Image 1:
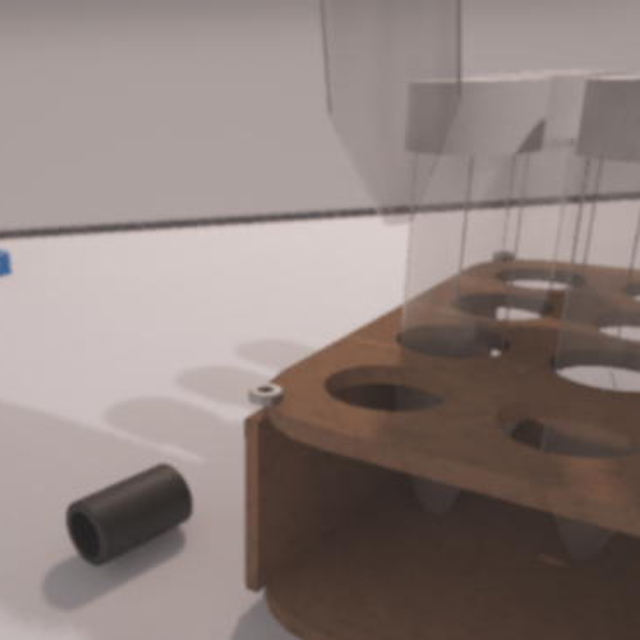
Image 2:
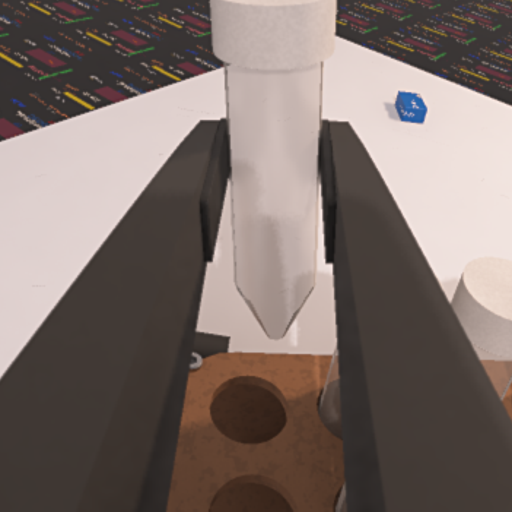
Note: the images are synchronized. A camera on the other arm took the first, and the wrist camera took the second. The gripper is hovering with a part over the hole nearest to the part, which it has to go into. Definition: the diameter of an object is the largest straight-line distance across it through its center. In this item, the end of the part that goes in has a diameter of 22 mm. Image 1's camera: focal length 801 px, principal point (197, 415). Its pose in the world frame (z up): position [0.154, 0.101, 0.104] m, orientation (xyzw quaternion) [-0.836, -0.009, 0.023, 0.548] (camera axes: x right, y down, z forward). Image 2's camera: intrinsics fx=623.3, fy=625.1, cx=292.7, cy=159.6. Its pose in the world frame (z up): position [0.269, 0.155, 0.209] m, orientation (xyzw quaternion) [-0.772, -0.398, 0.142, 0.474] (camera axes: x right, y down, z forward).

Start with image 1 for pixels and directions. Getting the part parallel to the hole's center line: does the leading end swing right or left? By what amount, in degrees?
left, 6°
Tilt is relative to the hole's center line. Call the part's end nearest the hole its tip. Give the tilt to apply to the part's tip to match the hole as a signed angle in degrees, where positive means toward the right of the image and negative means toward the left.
-6°
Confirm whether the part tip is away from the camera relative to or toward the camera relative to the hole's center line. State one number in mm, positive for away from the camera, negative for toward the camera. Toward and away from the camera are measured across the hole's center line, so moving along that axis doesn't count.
4.2
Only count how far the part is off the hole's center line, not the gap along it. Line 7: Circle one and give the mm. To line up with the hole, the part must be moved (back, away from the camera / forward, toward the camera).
Forward, toward the camera, 4.2 mm
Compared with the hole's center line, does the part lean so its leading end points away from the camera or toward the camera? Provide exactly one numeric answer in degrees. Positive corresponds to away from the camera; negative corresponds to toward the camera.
6
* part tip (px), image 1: (398, 220)
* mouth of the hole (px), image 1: (387, 386)
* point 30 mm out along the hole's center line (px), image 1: (398, 228)
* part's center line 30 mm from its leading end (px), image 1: (390, 40)
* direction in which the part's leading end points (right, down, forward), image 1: [0.16, 0.87, 0.47]
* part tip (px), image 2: (275, 332)
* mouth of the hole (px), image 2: (249, 408)
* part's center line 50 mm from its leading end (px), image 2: (274, 180)
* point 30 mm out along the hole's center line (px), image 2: (262, 338)
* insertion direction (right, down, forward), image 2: [-0.16, 0.85, 0.51]
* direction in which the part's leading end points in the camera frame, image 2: [-0.01, 0.88, 0.48]
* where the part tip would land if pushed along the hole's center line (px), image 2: (261, 403)
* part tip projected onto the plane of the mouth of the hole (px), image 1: (387, 378)
